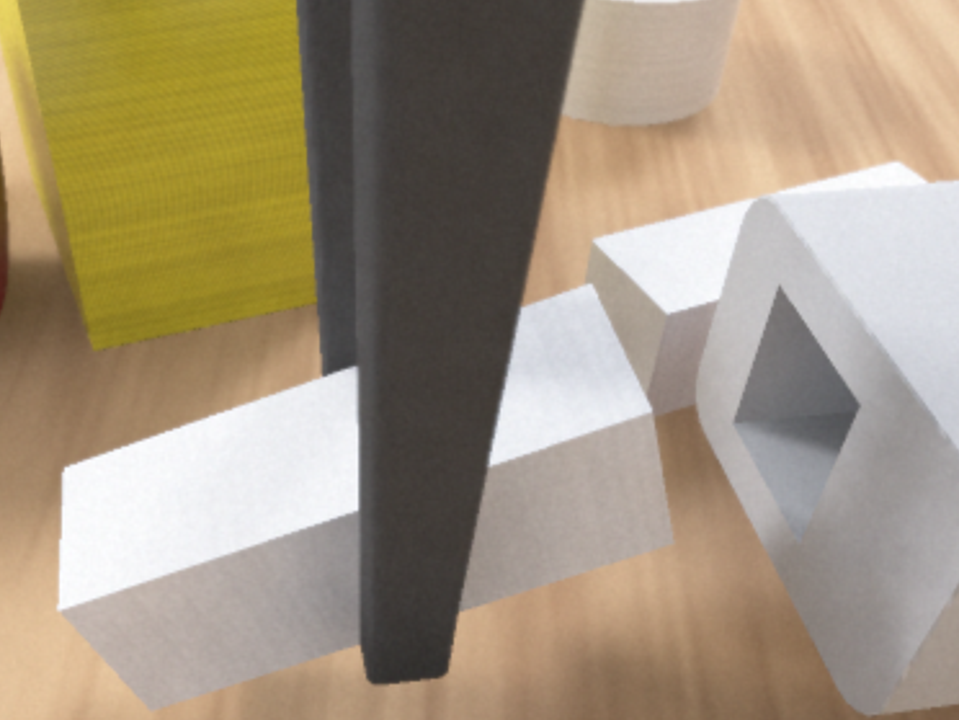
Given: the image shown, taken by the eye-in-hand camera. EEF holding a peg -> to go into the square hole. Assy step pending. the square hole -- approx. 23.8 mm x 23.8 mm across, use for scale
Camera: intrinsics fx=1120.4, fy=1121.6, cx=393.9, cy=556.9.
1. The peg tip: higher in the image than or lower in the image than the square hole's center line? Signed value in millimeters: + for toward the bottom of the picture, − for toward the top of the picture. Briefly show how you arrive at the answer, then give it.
Tip at (633,414), square hole at (789,415)
Gap along the axis ≈ 23.0 mm
Pushed straight in, it lands at (809,397)
Its miss has a component of 15.9 px toward the top of the picture
Scale that way ≈ 7.92 px/mm
Offset = 15.9 / 7.92 = 2.0 mm
=> -2.0
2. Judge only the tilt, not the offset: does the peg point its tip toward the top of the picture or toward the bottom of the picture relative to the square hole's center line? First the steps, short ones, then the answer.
Tip at (633,414)
50 mm back along its center line: (251,542)
If it were straight, that would be at (220,454)
The difference has a component of 93.4 px toward the bottom of the picture
At about 8.25 px/mm, that's 93.4 / 8.25 = 11.3 mm
Its tail end leans asin(11.3 / 50) = 13° that way, so its tip points toward the top of the picture
=> Up
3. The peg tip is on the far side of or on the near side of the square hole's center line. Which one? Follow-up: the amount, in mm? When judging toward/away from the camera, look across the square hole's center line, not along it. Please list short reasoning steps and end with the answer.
Tip at (633,414), square hole at (789,415)
Gap along the axis ≈ 23.0 mm
Pushed straight in, it lands at (809,397)
Its miss has a component of 21.7 px to the near side
Scale that way ≈ 3.93 px/mm
Offset = 21.7 / 3.93 = 5.5 mm
=> Near side, 5.5 mm
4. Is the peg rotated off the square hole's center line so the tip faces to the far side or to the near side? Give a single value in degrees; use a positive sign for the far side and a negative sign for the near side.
-13
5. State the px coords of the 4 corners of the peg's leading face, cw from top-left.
(591,283), (652,411), (674,543), (617,417)
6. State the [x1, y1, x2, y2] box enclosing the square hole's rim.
[732, 284, 860, 544]
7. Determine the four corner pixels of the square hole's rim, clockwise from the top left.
(779,284), (860,405), (799,544), (732,423)
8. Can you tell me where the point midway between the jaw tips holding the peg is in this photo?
(382,555)
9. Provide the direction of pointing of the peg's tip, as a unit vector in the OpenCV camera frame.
[0.94, -0.31, -0.12]
